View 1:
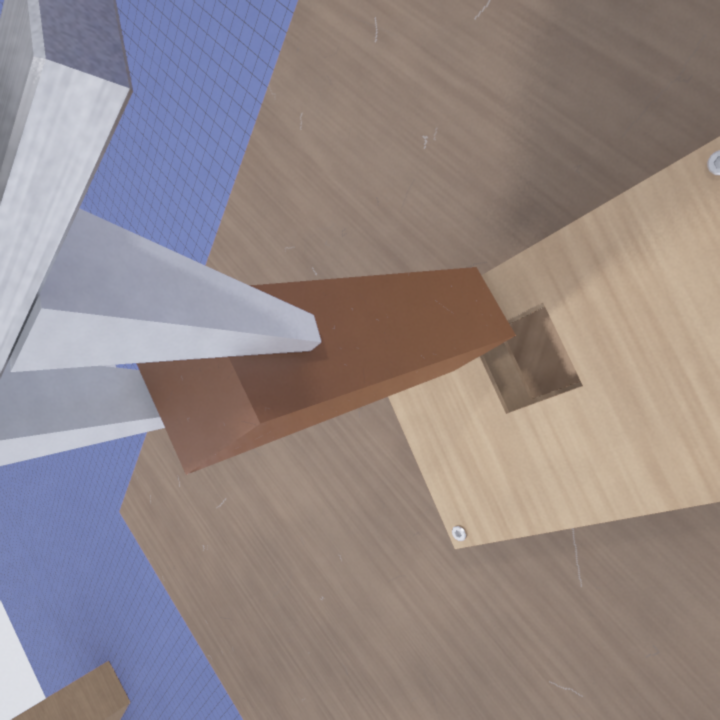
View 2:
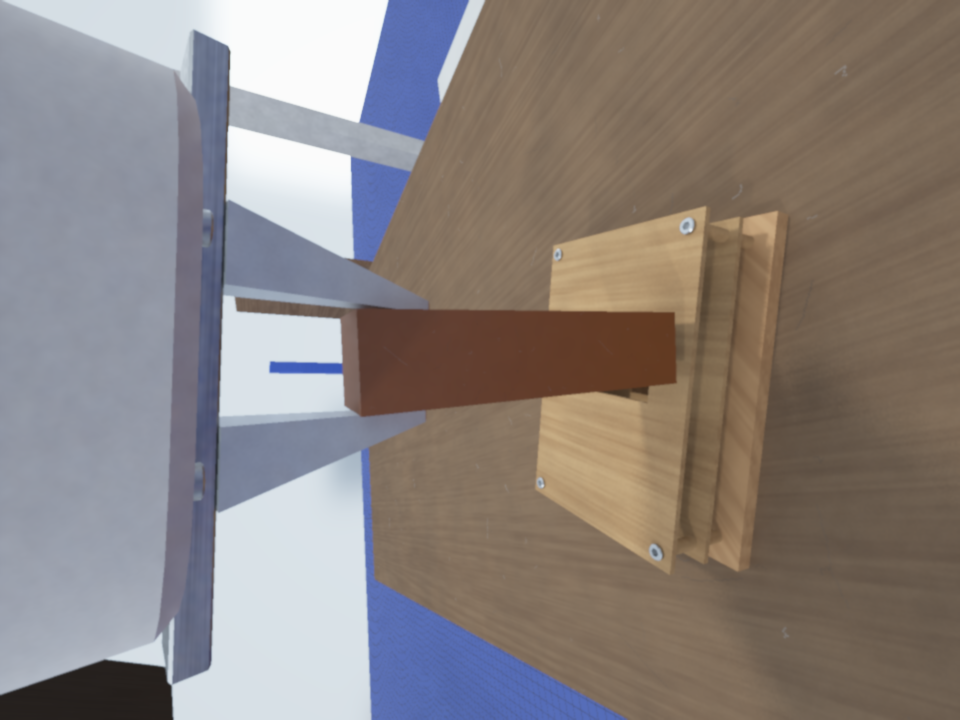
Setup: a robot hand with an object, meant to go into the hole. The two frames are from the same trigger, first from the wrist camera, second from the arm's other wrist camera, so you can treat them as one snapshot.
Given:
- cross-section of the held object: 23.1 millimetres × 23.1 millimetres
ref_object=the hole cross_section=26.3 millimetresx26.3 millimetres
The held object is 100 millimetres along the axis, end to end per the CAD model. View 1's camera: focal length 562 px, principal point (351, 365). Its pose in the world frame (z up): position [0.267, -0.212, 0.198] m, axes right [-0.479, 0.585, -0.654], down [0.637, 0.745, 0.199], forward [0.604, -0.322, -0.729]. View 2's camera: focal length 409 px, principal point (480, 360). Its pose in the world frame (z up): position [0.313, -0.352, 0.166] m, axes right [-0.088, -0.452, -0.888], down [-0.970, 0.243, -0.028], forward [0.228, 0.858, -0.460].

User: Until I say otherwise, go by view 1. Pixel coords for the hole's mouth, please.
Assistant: (523, 360)

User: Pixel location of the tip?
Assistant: (465, 320)

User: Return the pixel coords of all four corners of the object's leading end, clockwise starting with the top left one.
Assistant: (419, 307), (476, 266), (516, 335), (454, 371)

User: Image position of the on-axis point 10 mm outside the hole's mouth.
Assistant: (508, 367)

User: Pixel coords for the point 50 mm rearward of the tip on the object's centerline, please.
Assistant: (368, 344)

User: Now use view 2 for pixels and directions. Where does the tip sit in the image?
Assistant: (646, 348)

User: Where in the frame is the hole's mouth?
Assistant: (623, 364)

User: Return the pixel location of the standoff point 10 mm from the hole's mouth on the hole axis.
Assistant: (604, 364)

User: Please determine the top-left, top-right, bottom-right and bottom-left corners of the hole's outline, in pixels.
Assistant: (602, 330), (653, 332), (647, 403), (597, 392)

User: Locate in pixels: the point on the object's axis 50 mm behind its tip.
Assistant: (526, 354)

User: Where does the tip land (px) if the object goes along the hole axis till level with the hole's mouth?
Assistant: (663, 349)

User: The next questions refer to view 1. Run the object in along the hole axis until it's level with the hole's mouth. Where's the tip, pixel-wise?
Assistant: (479, 316)

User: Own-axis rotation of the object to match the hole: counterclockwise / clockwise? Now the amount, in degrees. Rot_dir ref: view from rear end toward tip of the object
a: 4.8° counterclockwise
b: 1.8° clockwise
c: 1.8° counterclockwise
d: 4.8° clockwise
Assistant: d

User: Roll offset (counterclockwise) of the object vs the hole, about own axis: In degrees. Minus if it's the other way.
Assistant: 4.8

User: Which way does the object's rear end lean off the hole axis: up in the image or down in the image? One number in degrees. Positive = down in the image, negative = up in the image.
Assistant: -0.4

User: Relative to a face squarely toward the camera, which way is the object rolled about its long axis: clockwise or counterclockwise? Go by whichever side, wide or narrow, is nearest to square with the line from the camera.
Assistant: Counterclockwise

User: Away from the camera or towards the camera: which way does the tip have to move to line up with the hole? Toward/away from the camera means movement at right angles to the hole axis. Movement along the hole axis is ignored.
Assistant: Towards

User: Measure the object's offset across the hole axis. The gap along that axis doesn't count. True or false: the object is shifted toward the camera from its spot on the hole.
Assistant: False

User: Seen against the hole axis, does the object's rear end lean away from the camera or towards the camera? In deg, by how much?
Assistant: Towards, 4.2°

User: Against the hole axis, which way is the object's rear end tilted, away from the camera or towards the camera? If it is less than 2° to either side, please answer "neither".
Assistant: Towards
